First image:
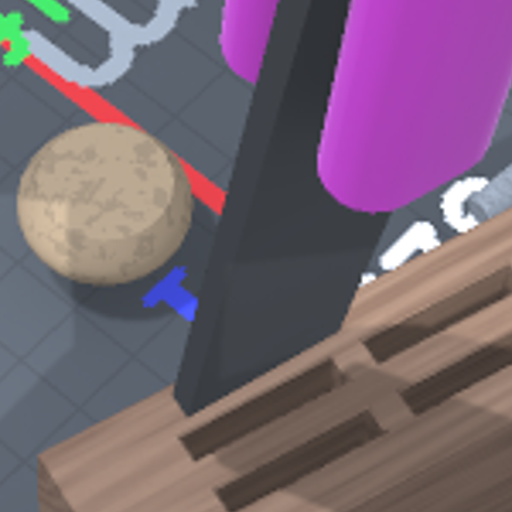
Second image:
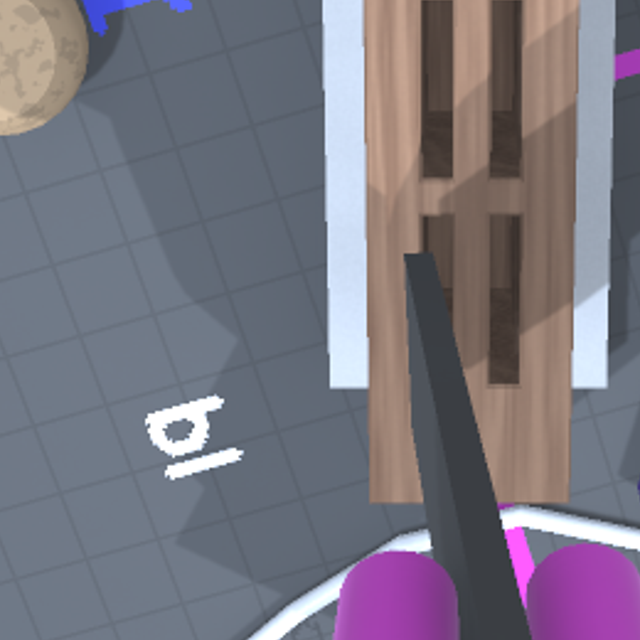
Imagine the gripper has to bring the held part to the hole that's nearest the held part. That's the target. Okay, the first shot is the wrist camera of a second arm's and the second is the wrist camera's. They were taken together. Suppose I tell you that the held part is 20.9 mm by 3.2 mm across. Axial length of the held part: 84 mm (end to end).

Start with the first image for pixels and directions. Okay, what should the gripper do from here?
Swing the held part's rear end 3.9° left and 4.3° to the far side, pivoting on its tip. Roll it 2.0° clockwise, as seen from its rear end. Move the held part 2 mm right. Then slide it straight in.
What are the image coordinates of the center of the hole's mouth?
(264, 407)
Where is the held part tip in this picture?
(255, 364)
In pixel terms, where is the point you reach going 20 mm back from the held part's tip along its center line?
(285, 281)
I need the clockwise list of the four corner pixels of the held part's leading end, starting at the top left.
(171, 396), (323, 310), (339, 332), (187, 419)
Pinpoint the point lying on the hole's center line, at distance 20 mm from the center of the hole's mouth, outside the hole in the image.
(283, 317)
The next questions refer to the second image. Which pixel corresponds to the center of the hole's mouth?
(437, 301)
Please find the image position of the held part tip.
(421, 339)
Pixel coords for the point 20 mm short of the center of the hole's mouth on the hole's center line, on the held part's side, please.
(434, 368)
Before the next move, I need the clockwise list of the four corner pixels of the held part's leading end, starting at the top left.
(403, 253), (432, 251), (439, 423), (411, 426)
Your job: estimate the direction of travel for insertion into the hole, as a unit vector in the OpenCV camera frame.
[-0.02, -0.23, 0.97]
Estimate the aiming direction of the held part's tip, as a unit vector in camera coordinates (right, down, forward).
[-0.12, -0.23, 0.97]
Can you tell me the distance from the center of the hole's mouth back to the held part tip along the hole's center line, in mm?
9
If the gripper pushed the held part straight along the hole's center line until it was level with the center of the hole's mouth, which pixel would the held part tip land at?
(423, 311)
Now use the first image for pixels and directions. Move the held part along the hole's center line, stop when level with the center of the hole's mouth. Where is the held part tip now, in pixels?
(248, 401)
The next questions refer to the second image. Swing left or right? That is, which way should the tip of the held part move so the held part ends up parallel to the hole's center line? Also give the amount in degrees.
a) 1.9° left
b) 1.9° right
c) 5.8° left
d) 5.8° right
d
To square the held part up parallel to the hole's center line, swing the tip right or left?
Right
